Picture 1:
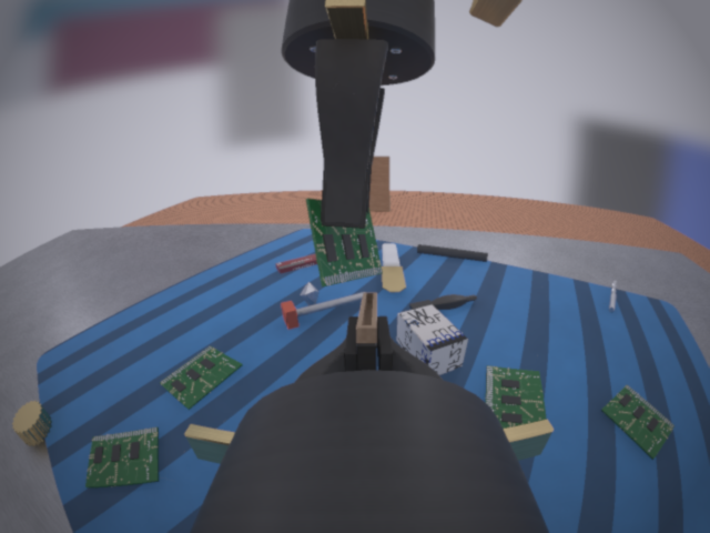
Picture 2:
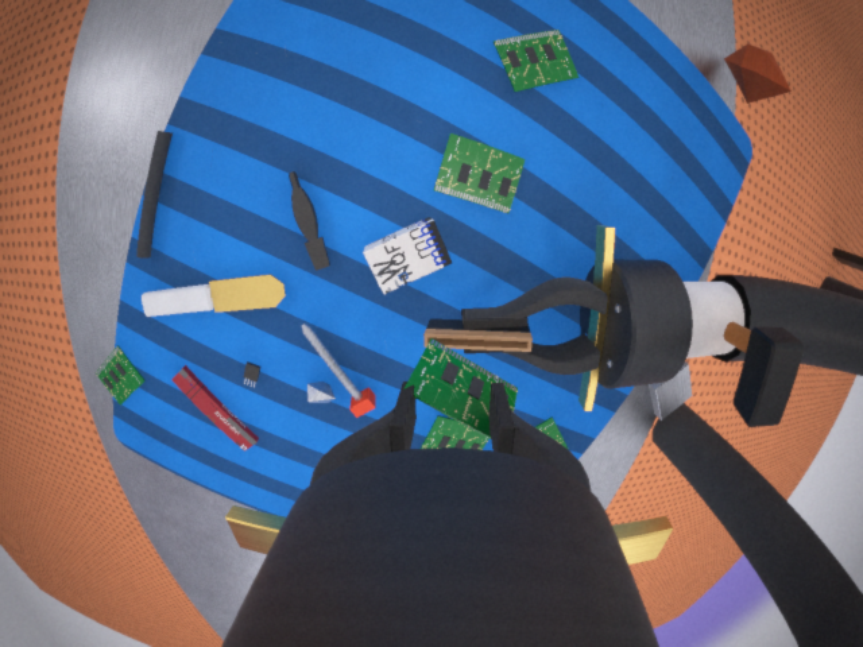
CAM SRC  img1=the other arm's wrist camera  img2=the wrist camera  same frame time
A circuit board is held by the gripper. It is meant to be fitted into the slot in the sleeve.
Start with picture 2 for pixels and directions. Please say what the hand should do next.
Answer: Swing the circuit board's rear end 9.3 degrees to the right and 11.1 degrees nearer to the camera, pivoting on its leading end. Turn it 28.5 degrees anticlockwise, as seen from its rear end. Shift the circuit board 6 mm nearer to the camera. Then slide it straight in.

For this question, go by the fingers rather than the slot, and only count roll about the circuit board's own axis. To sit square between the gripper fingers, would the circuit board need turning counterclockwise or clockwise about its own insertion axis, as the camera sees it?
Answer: Counterclockwise

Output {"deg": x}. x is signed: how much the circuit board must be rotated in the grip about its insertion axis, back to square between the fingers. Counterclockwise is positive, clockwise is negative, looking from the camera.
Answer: {"deg": 26.5}
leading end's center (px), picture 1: (356, 279)
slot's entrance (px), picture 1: (368, 306)
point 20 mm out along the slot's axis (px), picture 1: (368, 266)
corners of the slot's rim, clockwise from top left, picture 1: (366, 293), (373, 293), (371, 325), (361, 325)
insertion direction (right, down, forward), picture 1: [0.02, 0.99, 0.16]
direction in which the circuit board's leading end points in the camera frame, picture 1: [0.19, 0.98, -0.03]
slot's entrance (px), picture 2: (477, 343)
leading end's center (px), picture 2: (475, 364)
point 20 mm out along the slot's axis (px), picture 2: (476, 360)
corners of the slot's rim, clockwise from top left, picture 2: (427, 337), (528, 341), (527, 348), (427, 344)
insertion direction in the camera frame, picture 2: [0.14, -0.37, 0.92]
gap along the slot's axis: 13 mm
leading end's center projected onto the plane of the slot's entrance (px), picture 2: (475, 352)
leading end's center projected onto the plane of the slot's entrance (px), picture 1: (357, 306)

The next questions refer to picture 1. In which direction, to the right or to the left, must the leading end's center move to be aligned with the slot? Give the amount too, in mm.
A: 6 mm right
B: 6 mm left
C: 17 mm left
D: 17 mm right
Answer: A

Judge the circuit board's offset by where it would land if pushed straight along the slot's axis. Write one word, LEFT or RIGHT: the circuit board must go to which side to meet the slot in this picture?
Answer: RIGHT

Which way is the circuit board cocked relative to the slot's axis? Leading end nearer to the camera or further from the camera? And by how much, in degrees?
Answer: nearer, 10.2 degrees

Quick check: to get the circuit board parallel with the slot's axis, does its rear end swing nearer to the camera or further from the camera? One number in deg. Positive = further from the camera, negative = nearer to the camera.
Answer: -10.2
